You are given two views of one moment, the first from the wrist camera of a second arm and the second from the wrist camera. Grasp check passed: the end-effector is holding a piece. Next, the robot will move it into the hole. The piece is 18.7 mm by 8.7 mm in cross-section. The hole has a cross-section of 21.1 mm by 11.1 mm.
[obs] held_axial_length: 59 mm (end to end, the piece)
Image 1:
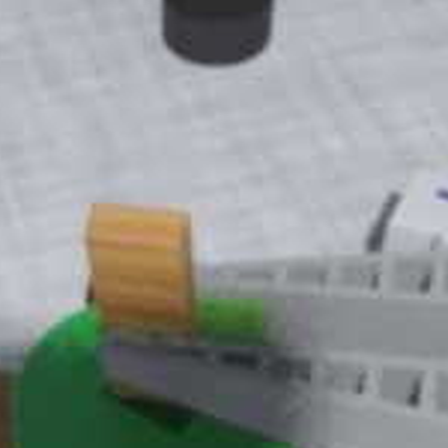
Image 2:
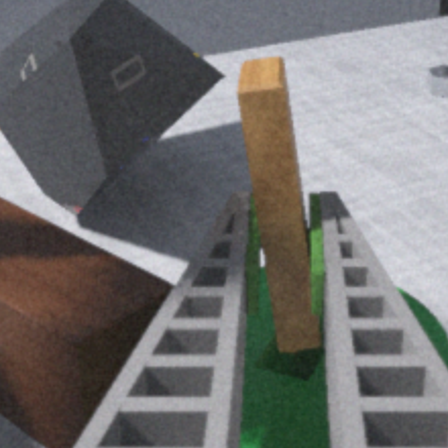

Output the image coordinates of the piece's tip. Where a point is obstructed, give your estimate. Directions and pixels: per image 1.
[157, 385]

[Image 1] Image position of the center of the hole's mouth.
[154, 396]

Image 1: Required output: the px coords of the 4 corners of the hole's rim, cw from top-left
[129, 361], [206, 399], [180, 432], [102, 392]

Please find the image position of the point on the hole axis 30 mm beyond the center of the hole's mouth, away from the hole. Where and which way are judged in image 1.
[154, 308]

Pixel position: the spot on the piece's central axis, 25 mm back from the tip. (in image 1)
[149, 323]

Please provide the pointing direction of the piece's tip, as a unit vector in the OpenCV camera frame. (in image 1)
[0.11, 0.49, 0.87]

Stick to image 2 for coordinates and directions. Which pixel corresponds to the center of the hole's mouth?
[301, 342]

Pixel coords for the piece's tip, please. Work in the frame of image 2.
[300, 327]

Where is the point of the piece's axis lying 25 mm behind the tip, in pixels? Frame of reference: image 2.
[284, 224]

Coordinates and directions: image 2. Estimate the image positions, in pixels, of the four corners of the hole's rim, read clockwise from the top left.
[294, 310], [340, 321], [308, 377], [259, 365]

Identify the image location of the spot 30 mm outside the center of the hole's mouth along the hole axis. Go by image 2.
[302, 223]

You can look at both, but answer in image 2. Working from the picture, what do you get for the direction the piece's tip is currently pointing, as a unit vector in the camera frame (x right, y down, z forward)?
[0.14, 0.93, 0.35]

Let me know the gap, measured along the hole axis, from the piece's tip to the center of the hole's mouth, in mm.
5 mm

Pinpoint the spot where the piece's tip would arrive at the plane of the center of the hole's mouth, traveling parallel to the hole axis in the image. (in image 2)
[299, 344]

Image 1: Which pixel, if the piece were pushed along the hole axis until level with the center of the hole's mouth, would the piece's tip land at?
[157, 397]

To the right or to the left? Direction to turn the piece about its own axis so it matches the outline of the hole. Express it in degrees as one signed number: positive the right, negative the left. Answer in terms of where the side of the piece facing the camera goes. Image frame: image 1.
-22

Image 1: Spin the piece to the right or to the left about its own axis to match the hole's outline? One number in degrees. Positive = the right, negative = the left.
-22

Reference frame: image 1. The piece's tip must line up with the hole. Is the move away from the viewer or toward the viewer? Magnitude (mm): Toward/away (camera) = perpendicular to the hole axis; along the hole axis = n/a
0 mm

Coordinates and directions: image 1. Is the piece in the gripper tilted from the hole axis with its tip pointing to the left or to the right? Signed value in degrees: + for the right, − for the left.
4

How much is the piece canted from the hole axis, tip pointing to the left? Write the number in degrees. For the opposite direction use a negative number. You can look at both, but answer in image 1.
-4

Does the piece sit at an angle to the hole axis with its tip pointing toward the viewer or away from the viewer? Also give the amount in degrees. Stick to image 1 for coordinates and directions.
away, 7°

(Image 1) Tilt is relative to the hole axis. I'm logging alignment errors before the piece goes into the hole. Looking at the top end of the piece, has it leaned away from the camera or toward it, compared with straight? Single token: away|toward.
toward
